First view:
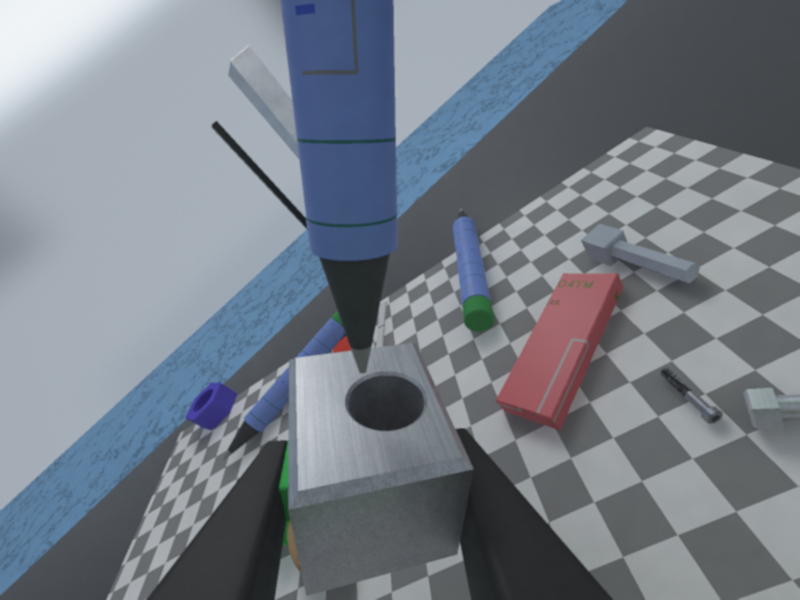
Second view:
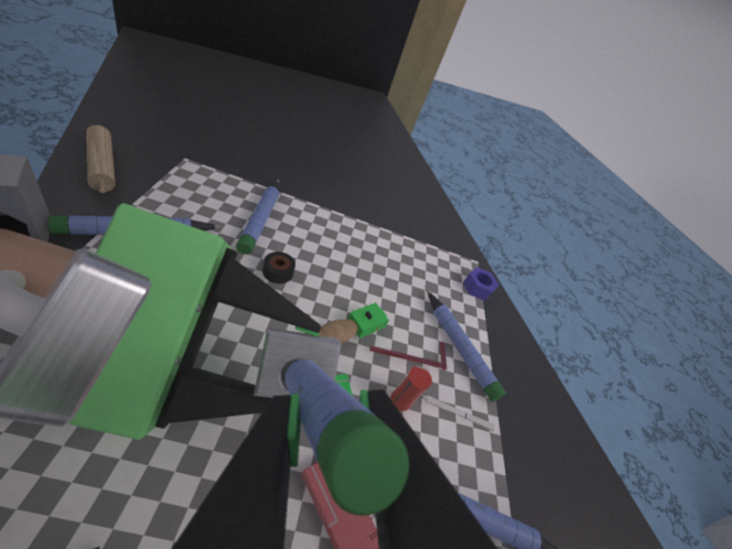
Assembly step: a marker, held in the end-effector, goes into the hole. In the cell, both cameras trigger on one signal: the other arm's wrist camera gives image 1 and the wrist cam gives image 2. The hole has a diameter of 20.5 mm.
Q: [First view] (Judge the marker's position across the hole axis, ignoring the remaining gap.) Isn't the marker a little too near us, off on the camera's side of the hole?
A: Yes

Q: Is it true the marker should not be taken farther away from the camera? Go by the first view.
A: No

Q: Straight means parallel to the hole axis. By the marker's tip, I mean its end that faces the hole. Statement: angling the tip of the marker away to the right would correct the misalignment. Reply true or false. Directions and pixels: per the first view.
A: false

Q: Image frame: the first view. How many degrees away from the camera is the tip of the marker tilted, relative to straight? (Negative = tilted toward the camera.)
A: -5°

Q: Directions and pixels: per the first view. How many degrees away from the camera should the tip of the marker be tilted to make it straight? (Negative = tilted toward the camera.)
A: 5°

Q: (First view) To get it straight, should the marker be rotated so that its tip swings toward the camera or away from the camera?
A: Away from the camera

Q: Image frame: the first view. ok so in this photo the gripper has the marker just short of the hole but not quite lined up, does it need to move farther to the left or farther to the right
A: farther to the right
